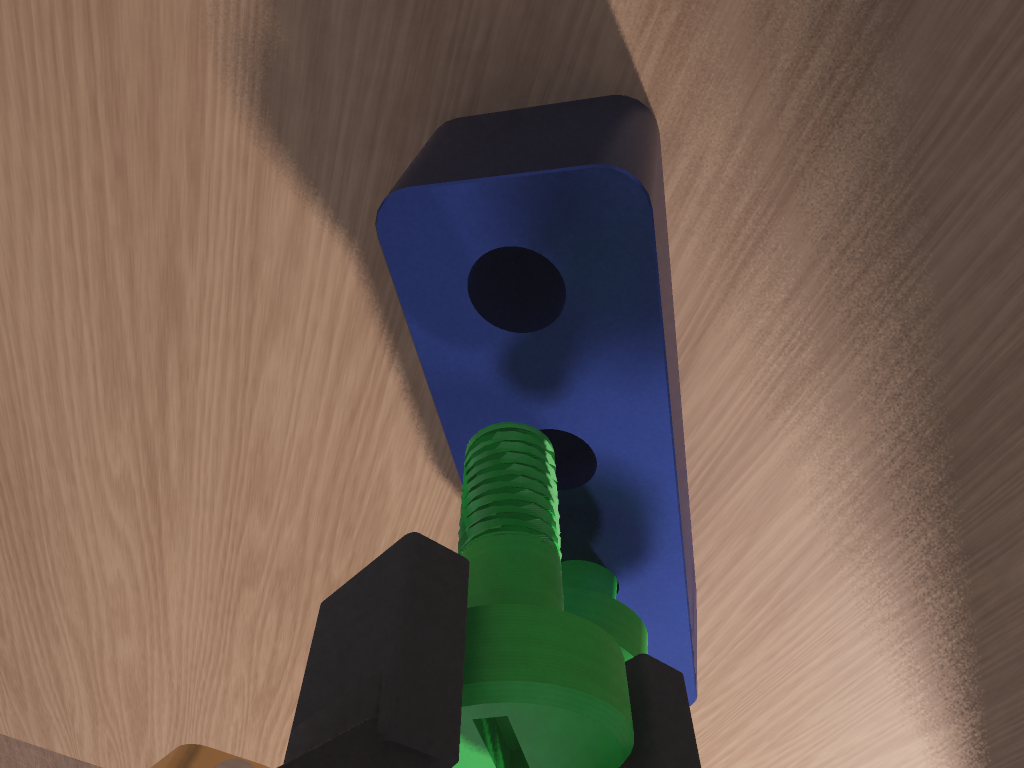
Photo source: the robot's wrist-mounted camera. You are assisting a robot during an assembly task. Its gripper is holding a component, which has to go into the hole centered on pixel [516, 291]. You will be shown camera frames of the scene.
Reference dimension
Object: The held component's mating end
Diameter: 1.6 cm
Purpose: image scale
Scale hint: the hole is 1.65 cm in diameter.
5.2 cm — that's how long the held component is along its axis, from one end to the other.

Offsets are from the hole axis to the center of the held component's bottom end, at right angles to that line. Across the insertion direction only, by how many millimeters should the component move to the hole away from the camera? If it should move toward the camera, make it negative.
-25 mm

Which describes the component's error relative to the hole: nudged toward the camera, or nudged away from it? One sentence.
It's nudged away from the camera.

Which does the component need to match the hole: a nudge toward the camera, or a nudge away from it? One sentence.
It needs a nudge toward the camera.

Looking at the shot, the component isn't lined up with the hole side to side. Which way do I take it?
Left

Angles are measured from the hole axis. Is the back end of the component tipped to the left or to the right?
right

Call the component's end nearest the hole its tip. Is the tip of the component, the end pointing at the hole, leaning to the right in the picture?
No
